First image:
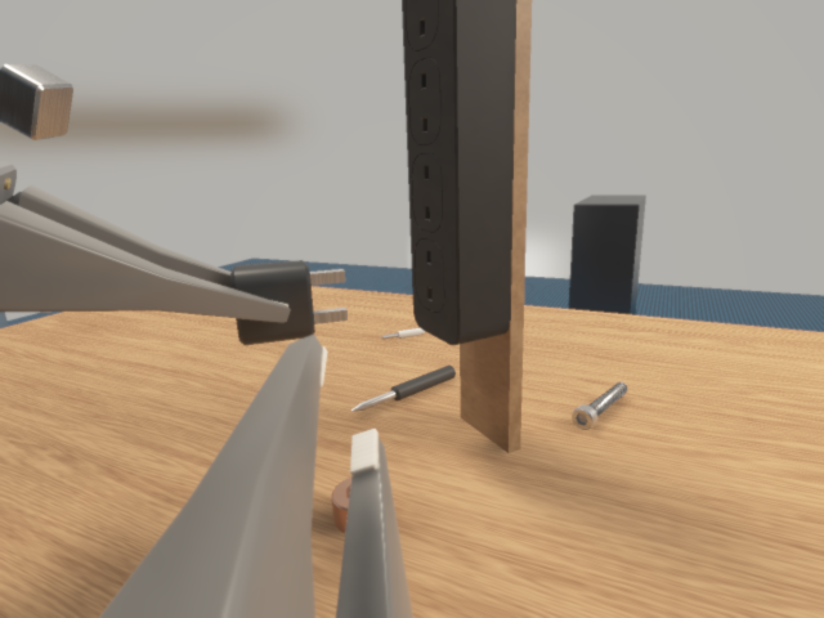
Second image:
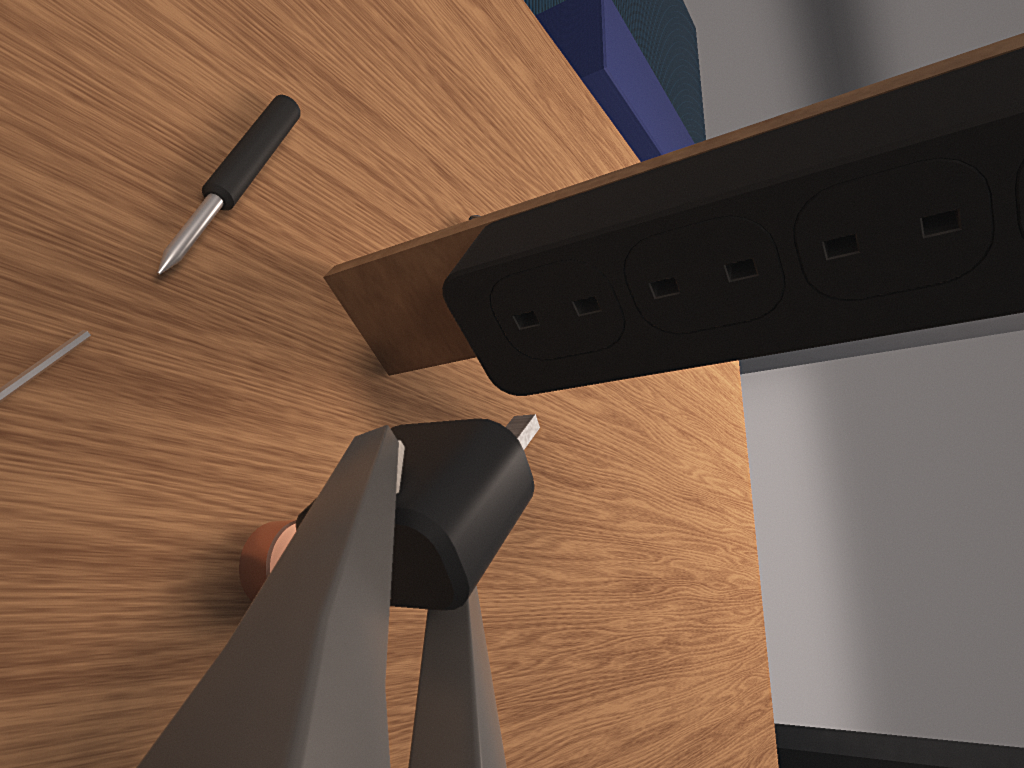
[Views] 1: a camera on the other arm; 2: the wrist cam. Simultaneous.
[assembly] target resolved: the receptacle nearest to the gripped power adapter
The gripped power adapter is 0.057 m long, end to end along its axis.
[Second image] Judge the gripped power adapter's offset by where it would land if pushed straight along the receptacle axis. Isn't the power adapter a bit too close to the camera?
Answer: No

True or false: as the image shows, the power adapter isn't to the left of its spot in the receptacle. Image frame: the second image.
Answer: False

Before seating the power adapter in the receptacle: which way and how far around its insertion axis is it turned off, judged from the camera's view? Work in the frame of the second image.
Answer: clockwise 4°

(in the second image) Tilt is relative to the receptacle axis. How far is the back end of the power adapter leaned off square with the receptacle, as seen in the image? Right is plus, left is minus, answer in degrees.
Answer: -9°

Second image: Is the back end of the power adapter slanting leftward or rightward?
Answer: It slants leftward.

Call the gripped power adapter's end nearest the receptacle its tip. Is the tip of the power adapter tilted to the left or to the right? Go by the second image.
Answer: The tip is tilted to the right.

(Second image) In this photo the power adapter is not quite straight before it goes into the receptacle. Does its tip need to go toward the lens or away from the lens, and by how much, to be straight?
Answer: Toward the lens, 8°
